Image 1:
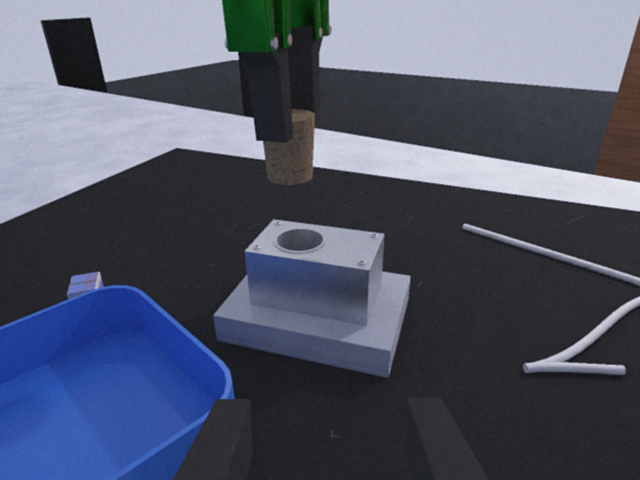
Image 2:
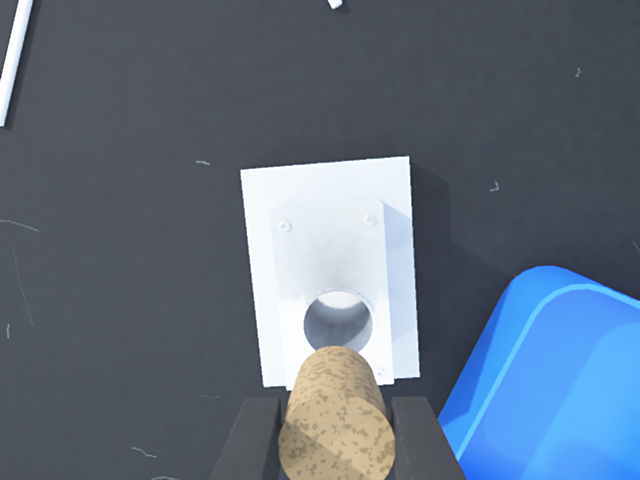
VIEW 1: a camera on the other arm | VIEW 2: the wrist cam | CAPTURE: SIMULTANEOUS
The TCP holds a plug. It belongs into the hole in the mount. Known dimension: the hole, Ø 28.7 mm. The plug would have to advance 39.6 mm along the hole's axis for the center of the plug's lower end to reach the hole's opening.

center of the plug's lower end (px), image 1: (290, 176)
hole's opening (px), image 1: (299, 239)
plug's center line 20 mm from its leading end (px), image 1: (288, 142)
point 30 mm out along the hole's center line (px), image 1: (298, 194)
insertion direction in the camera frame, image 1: [0.02, 0.87, 0.48]
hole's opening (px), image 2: (337, 325)
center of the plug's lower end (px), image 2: (335, 383)
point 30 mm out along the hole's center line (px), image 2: (338, 356)
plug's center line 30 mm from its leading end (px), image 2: (336, 436)
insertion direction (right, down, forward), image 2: [0.03, -0.17, 0.99]
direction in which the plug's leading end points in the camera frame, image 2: [0.03, -0.17, 0.99]
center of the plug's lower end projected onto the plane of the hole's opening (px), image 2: (334, 337)
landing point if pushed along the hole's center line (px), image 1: (292, 237)
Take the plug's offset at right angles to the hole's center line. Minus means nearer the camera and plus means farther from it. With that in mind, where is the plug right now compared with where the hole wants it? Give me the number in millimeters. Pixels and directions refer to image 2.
+5.1 mm
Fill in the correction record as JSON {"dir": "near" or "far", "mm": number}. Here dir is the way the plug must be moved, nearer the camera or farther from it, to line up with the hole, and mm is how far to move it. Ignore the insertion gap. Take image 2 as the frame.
{"dir": "near", "mm": 5.1}
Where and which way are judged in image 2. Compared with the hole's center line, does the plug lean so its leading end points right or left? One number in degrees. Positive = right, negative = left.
0.0
